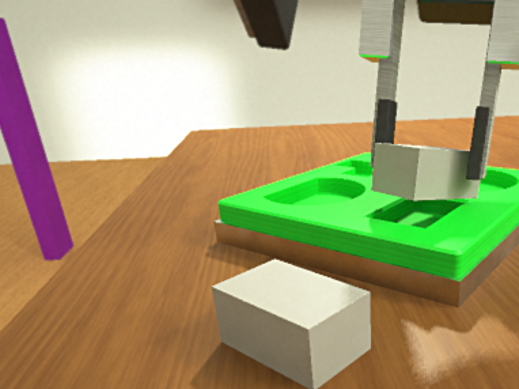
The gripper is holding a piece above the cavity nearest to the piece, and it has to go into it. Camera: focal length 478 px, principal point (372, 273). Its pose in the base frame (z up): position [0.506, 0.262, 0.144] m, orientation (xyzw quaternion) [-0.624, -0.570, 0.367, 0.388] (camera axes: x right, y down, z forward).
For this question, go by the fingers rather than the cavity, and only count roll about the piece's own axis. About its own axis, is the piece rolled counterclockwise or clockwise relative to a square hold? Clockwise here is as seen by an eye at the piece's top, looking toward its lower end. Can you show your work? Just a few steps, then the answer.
Across its lower end, its midline runs from (404, 190) to (447, 199)
Square in the fingers, that would run from (397, 191) to (454, 198)
So it's rolled about 31° clockwise
=> Clockwise
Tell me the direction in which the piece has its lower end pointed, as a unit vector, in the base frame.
[0.14, -0.12, -0.98]
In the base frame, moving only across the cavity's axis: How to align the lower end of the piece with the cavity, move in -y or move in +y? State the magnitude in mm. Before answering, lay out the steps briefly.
Move right ≈ -3.6 mm, along [0.18, 0.98, 0.00]
Move away from the camera ≈ -1.4 mm, along [-0.98, 0.18, 0.00]
y: -3.6 × 0.98 + -1.4 × 0.18 = -3.8 mm
=> -y, 3.8 mm
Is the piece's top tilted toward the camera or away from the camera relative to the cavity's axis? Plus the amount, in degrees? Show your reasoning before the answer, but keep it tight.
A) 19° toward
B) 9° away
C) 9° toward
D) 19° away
If it were straight, the piece would be seen about 74° from end-on
It's seen about 83° from end-on
Its top leans 83 - 74 = 9° away from the camera, so its lower end points toward the camera
=> B
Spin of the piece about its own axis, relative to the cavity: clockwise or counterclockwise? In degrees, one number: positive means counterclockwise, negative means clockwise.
-17
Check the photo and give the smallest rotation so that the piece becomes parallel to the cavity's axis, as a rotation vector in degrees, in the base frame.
[7, 8, 0]
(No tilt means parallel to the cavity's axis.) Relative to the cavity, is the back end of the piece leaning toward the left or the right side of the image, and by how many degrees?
Toward the right side, 5 degrees
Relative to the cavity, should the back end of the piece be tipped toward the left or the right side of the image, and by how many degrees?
Toward the left side, 5 degrees
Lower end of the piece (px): (425, 194)
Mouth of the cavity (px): (419, 207)
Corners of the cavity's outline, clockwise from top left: (368, 216), (414, 192), (465, 200), (424, 226)
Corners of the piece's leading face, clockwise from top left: (370, 190), (434, 189), (477, 198), (413, 200)
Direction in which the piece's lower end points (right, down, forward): [-0.09, 0.95, 0.29]
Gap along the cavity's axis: 7.9 mm
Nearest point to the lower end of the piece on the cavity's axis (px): (419, 195)
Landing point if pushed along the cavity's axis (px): (424, 207)
